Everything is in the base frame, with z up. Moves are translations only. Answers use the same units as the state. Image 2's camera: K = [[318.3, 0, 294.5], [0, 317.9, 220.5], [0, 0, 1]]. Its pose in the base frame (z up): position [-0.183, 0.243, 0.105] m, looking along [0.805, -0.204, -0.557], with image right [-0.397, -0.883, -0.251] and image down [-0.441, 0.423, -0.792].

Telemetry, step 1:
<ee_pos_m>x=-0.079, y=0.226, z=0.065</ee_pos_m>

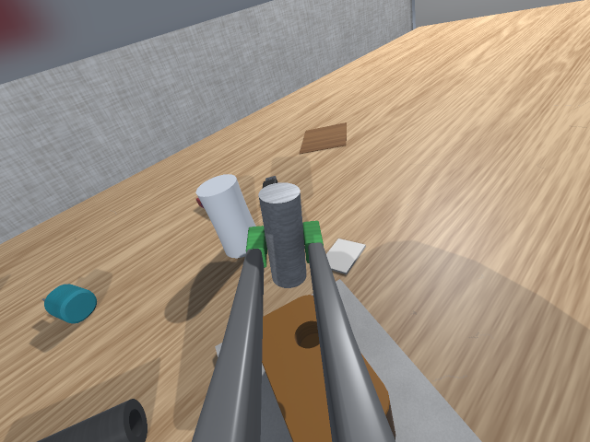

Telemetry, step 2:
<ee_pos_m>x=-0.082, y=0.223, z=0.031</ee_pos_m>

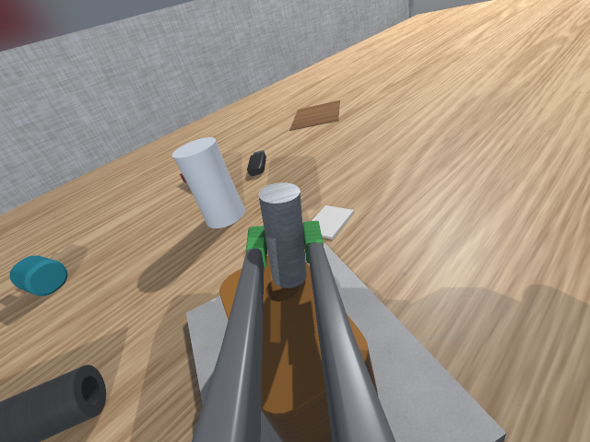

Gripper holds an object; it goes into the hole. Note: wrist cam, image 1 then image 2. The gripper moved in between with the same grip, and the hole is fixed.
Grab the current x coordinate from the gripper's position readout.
-0.082
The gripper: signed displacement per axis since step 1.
x=-0.003, y=-0.003, z=-0.034
